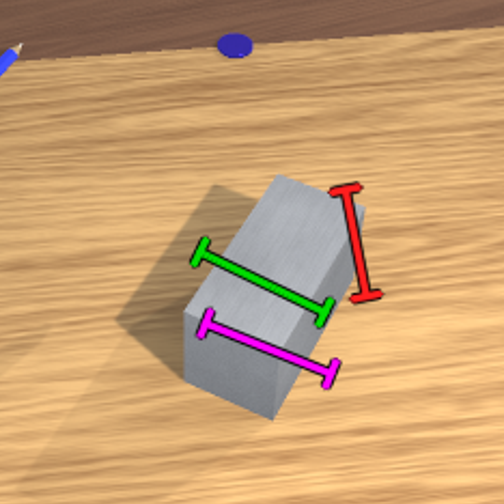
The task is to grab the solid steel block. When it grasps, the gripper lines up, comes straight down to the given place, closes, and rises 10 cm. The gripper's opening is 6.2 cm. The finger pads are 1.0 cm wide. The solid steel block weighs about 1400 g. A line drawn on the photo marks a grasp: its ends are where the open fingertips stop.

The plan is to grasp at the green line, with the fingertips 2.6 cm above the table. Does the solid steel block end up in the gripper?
Yes
